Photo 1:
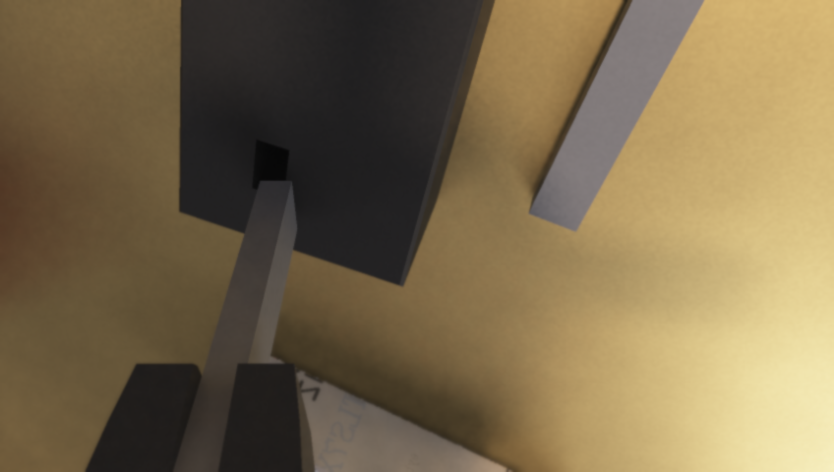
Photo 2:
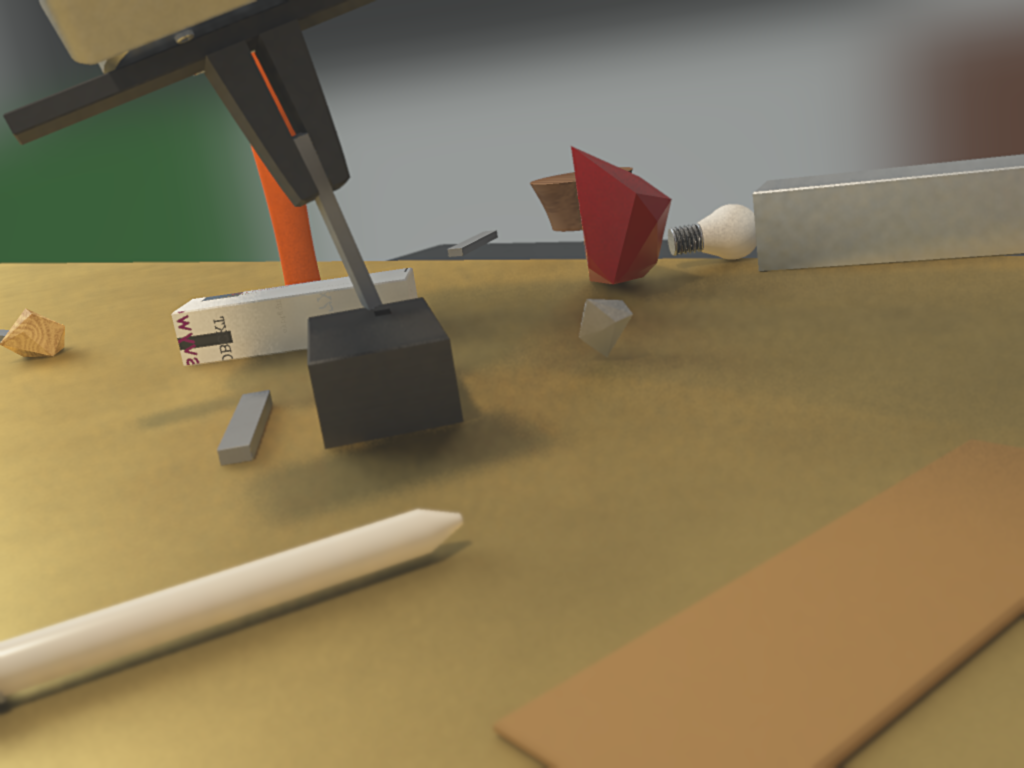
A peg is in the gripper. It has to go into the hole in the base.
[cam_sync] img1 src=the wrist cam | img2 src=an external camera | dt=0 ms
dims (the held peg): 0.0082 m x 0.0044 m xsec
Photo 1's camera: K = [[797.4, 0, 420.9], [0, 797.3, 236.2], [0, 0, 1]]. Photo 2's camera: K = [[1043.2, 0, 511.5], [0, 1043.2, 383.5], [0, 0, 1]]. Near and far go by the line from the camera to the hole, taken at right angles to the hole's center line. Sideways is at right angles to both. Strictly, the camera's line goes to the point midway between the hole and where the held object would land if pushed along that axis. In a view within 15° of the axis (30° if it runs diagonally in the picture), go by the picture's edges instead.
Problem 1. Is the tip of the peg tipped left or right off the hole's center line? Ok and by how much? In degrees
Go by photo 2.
12.9° right

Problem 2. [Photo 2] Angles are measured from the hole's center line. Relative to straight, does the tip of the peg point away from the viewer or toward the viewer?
away

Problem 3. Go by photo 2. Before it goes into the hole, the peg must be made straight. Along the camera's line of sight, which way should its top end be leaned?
Away from the camera

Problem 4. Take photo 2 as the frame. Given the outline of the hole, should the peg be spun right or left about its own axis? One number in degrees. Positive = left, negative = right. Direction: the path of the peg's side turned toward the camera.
+12.6

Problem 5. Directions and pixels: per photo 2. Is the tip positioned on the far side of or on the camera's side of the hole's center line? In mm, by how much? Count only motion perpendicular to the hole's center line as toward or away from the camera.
3.9 mm to the far side

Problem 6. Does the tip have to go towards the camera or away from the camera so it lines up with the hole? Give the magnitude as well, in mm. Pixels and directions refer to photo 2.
3.9 mm towards
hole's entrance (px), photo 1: (270, 169)
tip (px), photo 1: (279, 204)
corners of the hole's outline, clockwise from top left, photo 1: (256, 139), (289, 150), (283, 198), (251, 188)
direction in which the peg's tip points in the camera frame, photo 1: [0.00, -0.60, 0.80]
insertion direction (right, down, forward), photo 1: [0.24, -0.61, 0.75]
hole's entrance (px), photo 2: (382, 312)
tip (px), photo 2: (372, 305)
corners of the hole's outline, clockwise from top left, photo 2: (373, 311), (389, 308), (391, 313), (375, 316)
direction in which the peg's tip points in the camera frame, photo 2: [0.34, 0.86, 0.39]
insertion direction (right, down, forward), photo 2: [0.14, 0.95, 0.27]
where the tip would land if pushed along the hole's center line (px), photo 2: (373, 311)
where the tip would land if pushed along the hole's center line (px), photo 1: (284, 196)

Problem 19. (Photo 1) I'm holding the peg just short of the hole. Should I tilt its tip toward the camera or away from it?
Toward the camera.

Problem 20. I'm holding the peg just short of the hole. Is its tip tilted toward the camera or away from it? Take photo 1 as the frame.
Away from the camera.

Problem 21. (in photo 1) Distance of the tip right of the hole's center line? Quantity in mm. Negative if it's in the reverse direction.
+3.8

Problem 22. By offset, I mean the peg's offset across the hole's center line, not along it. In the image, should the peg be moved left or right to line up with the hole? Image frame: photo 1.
Left
